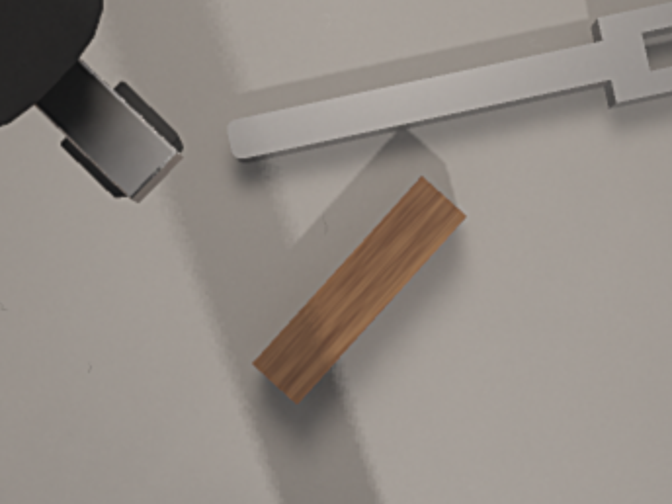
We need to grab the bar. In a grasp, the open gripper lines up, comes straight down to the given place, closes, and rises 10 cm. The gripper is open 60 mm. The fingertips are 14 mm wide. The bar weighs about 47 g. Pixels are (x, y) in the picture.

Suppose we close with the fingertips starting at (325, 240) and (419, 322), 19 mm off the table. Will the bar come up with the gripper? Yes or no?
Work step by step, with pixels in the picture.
Way in: clear.
The fingers overlap it by 4 mm from their tips.
Width at the pads: 28 mm
Once gripped, the pads press on it head-on.
Weight: about 47 g
Center of mass: (360, 290), 7 mm horizontally from the middle of where it's gripped
The pads can hold that.
Answer: Yes
